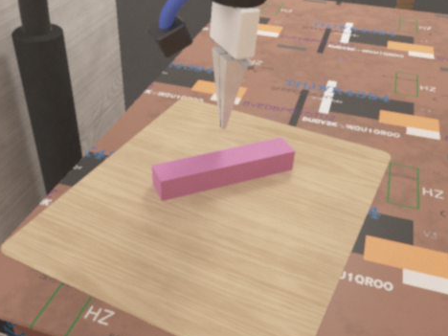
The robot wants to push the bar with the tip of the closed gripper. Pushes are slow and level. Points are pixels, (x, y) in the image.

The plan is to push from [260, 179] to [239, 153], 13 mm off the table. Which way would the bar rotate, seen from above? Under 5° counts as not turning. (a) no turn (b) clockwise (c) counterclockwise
c
